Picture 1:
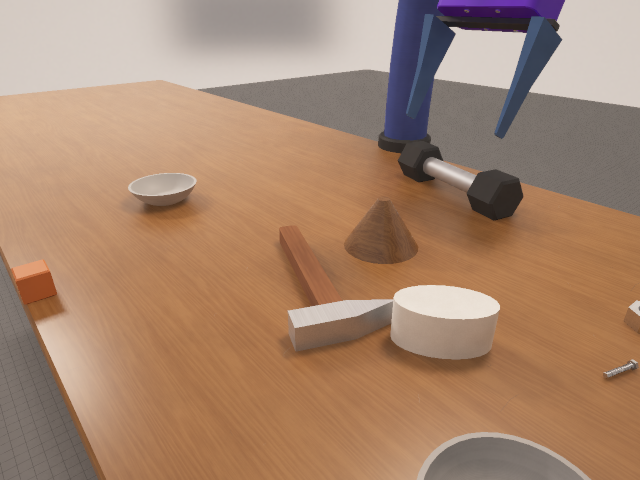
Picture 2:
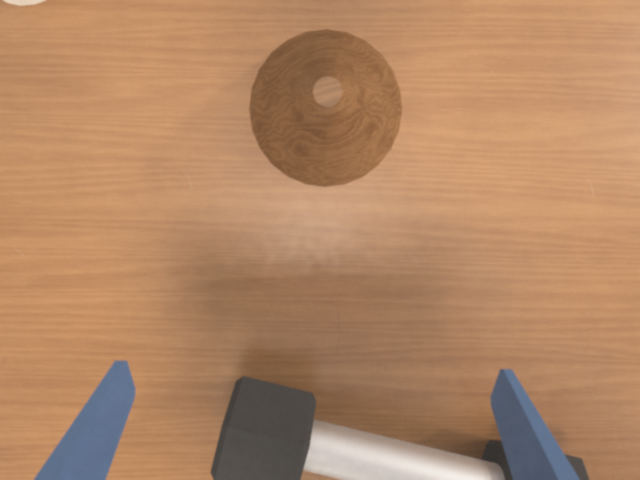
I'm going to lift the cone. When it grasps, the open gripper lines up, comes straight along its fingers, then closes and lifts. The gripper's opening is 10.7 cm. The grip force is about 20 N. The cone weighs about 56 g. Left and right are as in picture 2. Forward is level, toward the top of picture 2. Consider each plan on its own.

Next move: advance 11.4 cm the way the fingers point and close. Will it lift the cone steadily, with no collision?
No

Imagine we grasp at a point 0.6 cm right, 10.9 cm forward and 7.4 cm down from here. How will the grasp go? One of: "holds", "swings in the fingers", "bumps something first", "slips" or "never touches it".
slips

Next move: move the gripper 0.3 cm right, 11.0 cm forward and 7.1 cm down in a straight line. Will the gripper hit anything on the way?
No.
